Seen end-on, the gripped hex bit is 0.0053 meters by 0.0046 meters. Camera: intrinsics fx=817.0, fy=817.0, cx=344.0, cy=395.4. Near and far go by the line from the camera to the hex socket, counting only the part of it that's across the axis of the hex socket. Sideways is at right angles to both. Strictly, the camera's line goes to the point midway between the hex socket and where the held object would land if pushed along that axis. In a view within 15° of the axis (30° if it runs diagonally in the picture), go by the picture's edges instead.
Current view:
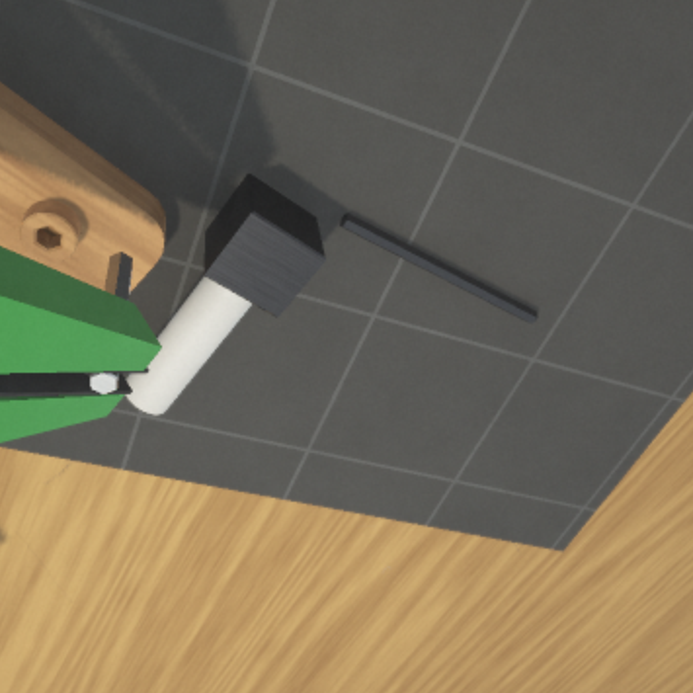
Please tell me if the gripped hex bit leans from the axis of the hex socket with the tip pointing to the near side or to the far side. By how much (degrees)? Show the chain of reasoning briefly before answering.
If it were straight, the gripped hex bit would be seen about 30° from end-on
It's seen about 30° from end-on
Its back end leans 30 - 30 = 0°
Answer: 0°

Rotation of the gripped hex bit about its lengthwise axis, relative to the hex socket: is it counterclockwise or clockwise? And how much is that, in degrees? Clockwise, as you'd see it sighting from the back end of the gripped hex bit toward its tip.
Counterclockwise, 5°

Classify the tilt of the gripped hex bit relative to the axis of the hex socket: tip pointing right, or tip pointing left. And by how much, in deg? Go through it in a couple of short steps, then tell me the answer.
Tip at (121, 261)
30 mm back along its center line: (109, 343)
If it were straight, that would be at (107, 344)
The difference has a component of 1.0 px right
At about 5.75 px/mm, that's 1.0 / 5.75 = 0.2 mm
Its back end leans asin(0.2 / 30) = 0° that way
Answer: 0°
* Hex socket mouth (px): (48, 238)
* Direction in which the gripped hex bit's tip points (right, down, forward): [-0.14, -0.62, 0.77]
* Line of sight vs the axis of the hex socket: 30°
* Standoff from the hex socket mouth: 11.6 mm
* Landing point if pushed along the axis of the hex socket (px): (125, 235)
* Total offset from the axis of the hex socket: 16.6 mm
